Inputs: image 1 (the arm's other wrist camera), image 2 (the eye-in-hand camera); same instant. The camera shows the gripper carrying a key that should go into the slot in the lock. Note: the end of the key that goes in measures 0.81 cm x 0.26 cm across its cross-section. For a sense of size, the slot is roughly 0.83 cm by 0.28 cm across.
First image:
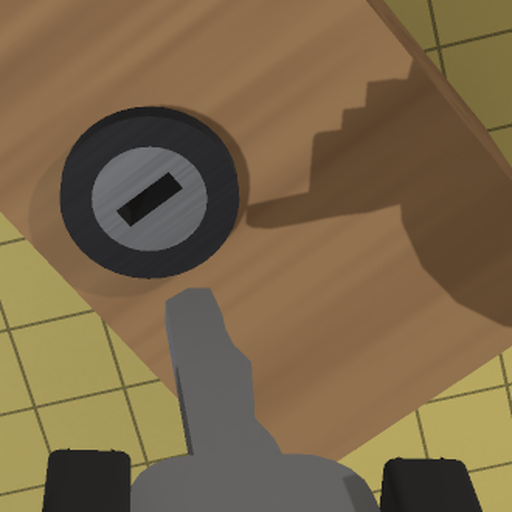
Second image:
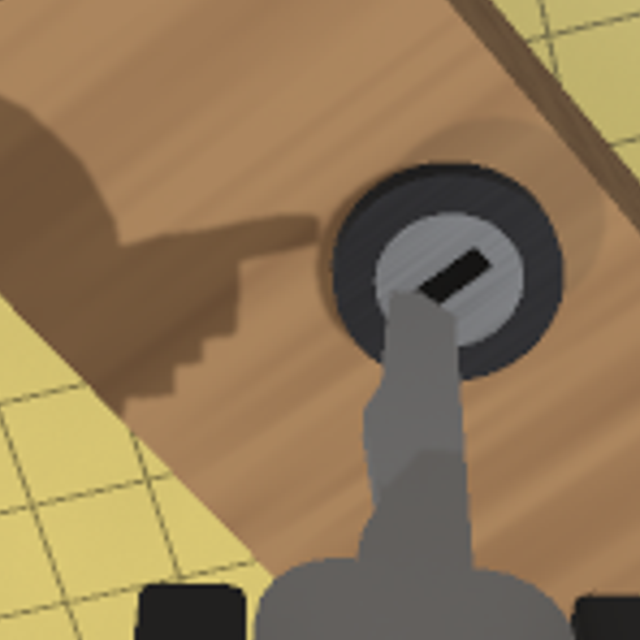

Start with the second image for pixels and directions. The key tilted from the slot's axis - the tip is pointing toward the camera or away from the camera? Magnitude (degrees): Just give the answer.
Toward, 4°
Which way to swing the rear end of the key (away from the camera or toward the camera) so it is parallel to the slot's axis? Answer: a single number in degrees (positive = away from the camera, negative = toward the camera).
-4
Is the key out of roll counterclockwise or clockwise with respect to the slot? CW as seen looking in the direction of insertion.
Clockwise
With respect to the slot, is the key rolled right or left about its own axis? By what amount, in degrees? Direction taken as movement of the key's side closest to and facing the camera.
Right, 41°
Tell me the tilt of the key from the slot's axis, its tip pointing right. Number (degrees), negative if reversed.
5
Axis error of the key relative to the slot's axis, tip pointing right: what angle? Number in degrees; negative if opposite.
5
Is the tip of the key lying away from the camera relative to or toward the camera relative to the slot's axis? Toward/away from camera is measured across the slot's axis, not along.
Toward
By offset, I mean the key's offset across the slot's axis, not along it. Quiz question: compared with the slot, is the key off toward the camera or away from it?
Toward it
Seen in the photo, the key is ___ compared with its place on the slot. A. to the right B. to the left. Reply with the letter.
B
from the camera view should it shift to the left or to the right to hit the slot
to the right
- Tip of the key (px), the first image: [198, 298]
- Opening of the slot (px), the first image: [149, 199]
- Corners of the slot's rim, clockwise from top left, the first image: [115, 210], [168, 171], [183, 188], [130, 226]
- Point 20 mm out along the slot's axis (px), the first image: [149, 290]
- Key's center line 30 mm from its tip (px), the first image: [238, 463]
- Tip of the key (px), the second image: [404, 304]
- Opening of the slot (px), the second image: [449, 281]
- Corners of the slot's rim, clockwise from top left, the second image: [405, 295], [475, 245], [493, 266], [423, 316]
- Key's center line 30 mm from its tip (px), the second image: [410, 568]
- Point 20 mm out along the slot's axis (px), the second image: [477, 402]
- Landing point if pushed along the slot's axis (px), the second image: [392, 231]
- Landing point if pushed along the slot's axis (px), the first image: [194, 237]
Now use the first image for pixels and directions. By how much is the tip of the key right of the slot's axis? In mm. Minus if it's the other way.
5.3
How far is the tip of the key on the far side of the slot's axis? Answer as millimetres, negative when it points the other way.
5.4
